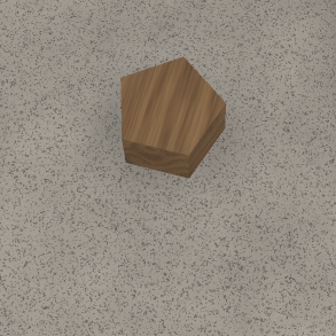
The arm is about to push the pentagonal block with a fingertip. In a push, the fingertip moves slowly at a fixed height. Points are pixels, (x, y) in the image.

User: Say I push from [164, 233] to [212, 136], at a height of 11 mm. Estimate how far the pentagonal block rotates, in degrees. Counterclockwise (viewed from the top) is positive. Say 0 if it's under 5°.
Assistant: 43
